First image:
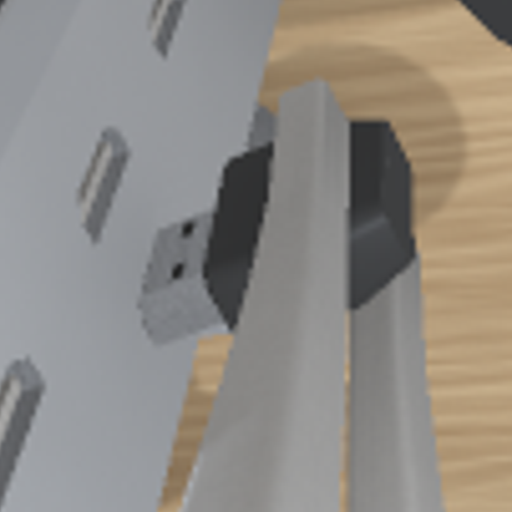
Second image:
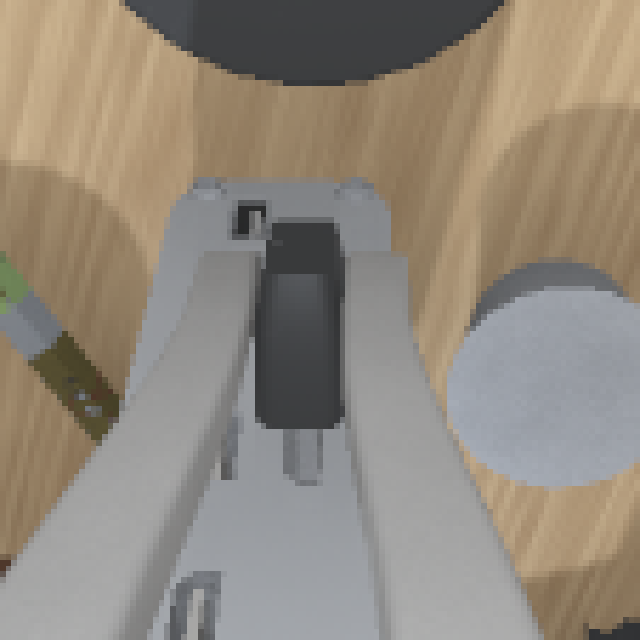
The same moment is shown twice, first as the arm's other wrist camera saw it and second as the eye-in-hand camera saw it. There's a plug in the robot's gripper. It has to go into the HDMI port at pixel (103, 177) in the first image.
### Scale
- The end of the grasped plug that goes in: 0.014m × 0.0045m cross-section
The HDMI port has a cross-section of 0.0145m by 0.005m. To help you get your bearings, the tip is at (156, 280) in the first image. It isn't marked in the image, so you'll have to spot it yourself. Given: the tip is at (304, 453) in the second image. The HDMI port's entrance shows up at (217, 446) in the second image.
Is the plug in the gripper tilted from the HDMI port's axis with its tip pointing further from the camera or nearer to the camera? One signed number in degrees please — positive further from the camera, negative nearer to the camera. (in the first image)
-2
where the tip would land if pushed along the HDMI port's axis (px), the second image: (304, 465)
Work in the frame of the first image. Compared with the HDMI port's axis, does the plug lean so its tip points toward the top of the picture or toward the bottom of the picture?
down
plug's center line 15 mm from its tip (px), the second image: (302, 344)
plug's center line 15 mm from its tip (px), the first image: (286, 230)
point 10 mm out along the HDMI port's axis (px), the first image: (187, 148)
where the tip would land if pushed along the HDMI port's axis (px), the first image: (142, 285)
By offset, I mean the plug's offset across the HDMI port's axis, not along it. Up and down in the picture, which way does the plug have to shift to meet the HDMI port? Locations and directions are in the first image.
Up
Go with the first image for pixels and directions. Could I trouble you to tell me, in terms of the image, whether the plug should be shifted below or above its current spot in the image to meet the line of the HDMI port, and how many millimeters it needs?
Above, 11.3 mm
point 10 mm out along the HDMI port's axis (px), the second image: (214, 377)
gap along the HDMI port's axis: 1.7 mm
